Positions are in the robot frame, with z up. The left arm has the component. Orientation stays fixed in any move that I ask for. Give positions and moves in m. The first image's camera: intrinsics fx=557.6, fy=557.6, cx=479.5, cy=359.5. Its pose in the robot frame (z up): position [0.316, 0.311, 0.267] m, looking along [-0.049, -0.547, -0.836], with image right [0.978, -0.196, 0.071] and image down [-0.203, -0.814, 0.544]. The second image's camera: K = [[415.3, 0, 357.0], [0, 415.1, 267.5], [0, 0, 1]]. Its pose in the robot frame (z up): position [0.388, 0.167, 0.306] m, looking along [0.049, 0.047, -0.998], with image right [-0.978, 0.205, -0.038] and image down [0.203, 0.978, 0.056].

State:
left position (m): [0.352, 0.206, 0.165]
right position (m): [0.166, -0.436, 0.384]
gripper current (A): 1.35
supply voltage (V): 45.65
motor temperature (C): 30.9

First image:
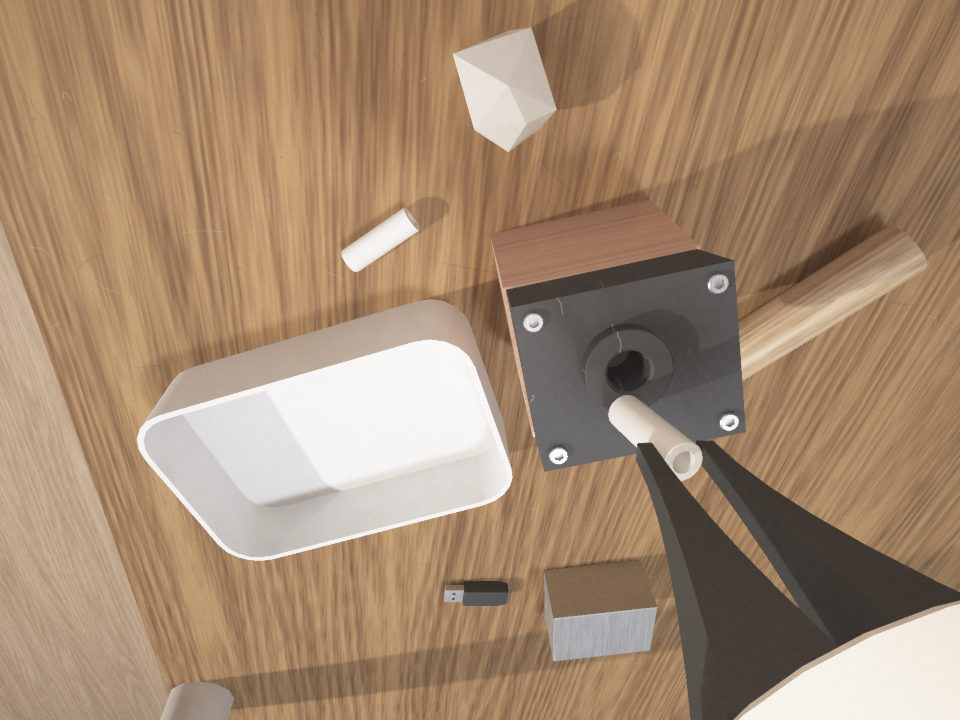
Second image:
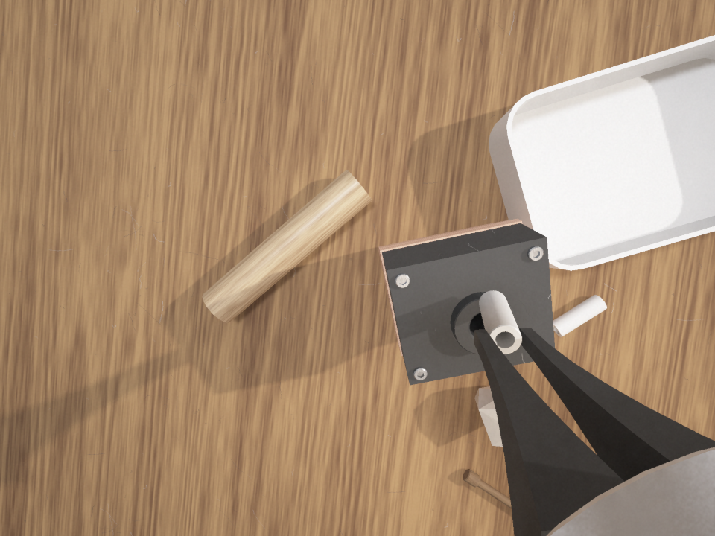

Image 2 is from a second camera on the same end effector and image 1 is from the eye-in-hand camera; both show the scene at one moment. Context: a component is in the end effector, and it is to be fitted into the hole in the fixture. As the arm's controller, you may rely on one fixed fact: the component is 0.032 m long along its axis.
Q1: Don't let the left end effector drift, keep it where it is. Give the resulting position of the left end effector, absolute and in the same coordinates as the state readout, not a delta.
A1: [0.352, 0.206, 0.165]

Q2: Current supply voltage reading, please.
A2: 45.65 V

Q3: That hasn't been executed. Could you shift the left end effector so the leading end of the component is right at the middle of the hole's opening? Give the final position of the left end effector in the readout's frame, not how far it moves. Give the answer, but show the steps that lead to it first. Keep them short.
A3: Now at [0.352, 0.206, 0.165]
Move by [0.003, 0.010, -0.005]
x: 0.352 + 0.003 = 0.355
y: 0.206 + 0.010 = 0.216
z: 0.165 - 0.005 = 0.160
So: [0.355, 0.216, 0.160]
